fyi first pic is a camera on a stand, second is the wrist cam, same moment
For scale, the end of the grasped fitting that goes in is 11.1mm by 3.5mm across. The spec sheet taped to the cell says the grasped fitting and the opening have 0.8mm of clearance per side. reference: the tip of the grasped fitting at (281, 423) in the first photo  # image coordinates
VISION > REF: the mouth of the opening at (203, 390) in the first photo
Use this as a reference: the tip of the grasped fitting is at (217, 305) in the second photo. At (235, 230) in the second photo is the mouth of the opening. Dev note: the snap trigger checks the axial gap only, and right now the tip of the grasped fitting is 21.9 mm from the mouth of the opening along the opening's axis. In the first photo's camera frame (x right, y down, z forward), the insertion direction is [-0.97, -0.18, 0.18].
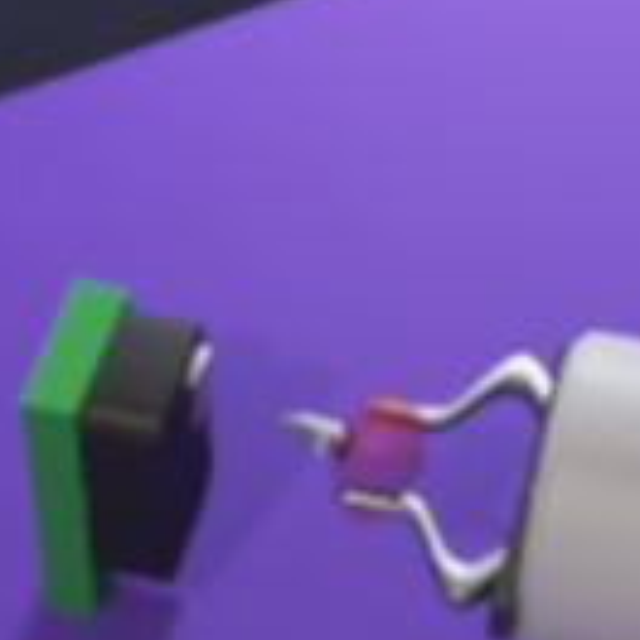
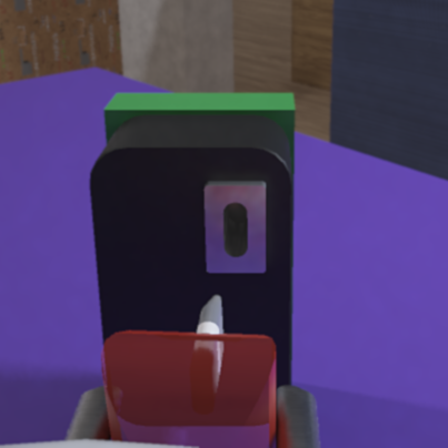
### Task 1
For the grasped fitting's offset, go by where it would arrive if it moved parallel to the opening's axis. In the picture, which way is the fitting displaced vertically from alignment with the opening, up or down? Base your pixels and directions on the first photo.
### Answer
Down
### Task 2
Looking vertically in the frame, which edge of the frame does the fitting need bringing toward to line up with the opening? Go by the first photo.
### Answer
The top edge
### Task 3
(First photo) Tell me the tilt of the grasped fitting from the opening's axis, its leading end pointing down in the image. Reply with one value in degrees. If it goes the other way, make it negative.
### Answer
-7
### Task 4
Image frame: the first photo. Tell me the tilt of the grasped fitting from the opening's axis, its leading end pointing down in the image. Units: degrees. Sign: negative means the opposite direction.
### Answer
-7
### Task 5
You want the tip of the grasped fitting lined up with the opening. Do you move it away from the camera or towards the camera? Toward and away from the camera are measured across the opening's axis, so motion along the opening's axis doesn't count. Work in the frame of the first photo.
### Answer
Towards
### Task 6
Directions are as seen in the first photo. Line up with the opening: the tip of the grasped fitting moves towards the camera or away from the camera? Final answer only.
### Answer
Towards
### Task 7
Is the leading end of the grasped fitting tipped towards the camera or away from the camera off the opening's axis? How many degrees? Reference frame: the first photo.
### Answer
Towards, 4°
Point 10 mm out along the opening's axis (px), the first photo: (240, 398)
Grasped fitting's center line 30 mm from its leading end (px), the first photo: (390, 460)
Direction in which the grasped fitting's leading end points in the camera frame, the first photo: [-0.94, -0.31, 0.12]
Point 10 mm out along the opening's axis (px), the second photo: (233, 253)
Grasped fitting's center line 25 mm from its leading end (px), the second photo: (196, 419)
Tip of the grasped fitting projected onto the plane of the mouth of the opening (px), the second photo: (224, 247)
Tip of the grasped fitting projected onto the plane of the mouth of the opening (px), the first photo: (201, 407)
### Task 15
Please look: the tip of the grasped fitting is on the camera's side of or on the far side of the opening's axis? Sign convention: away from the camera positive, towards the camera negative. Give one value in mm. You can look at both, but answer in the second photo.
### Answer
4.2
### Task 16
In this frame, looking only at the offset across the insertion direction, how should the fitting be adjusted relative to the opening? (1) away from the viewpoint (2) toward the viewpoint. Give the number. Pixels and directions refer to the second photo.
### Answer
2
